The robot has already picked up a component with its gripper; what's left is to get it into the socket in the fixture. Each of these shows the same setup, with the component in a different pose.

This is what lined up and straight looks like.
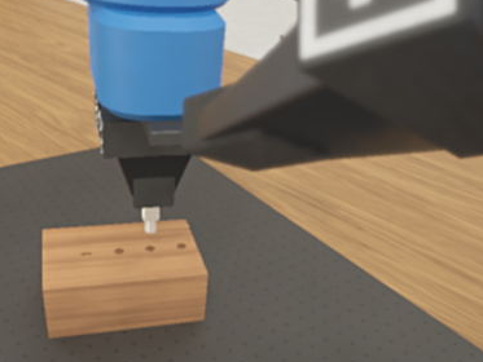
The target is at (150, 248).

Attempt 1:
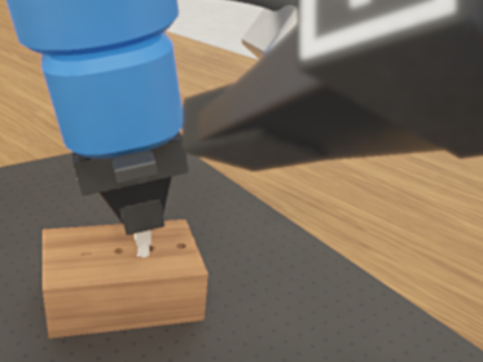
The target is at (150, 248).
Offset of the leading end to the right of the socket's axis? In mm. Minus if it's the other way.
-3.7
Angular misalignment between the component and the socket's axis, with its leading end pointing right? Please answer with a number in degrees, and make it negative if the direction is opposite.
1
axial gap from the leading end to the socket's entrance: 0.4 mm

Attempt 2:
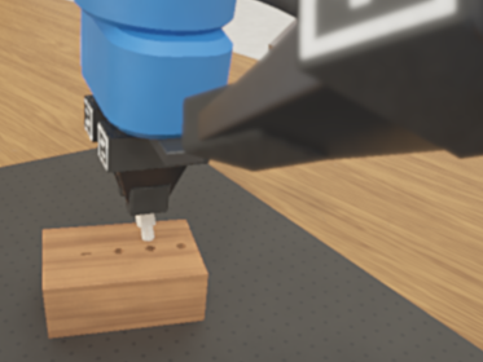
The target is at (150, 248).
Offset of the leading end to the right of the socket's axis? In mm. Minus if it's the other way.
-1.1
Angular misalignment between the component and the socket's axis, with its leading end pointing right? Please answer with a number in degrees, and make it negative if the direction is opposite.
8
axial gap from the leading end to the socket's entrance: 7.4 mm

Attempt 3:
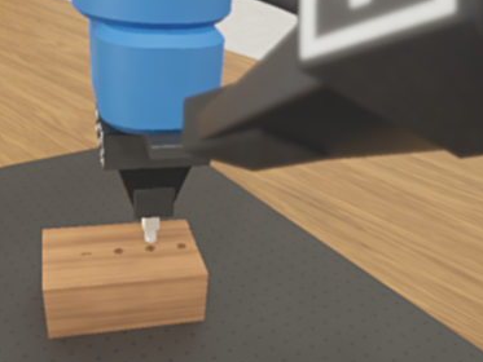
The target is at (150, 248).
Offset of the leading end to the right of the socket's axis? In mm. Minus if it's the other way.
0.1
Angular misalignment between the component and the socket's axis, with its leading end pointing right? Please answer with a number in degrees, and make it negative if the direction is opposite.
0
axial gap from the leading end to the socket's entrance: 5.4 mm

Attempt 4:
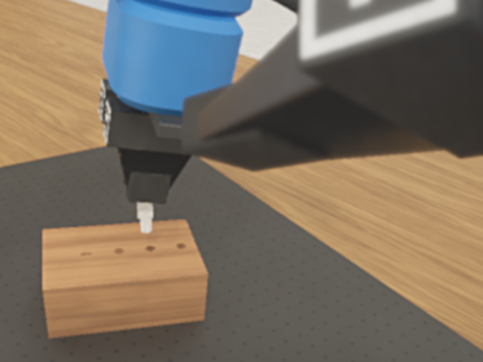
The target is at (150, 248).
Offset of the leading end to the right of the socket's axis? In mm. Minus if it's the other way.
-2.1
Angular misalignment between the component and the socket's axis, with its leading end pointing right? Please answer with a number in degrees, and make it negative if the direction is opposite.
4
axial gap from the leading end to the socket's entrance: 12.1 mm

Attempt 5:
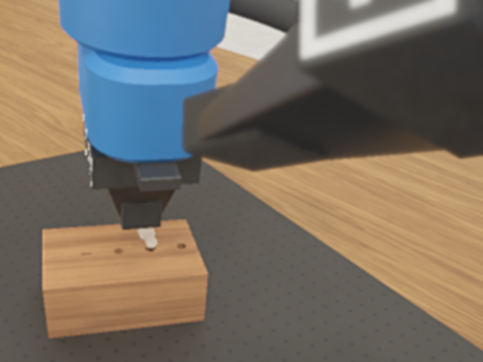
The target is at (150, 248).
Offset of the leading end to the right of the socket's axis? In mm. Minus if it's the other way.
1.1
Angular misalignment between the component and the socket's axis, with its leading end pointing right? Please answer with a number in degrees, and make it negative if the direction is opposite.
21
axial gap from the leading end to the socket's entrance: 2.4 mm

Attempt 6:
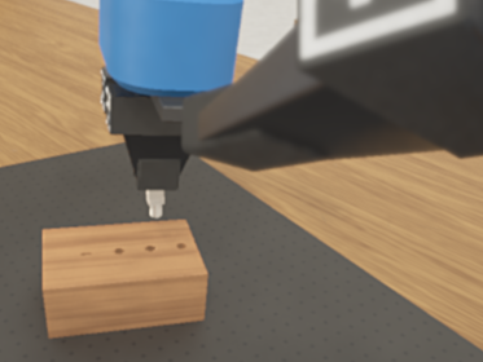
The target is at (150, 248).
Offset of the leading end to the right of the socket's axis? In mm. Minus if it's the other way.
2.8
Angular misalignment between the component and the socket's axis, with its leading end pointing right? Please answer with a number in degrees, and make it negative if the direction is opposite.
3
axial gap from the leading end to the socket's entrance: 21.7 mm

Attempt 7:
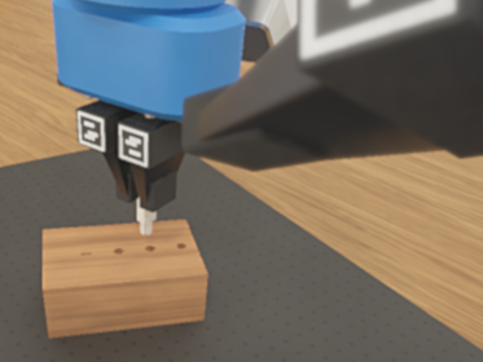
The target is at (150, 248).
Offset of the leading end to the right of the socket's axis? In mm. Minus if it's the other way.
-2.2
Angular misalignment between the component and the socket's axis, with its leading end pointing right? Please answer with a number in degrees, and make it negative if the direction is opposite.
0
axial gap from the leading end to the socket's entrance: 11.0 mm
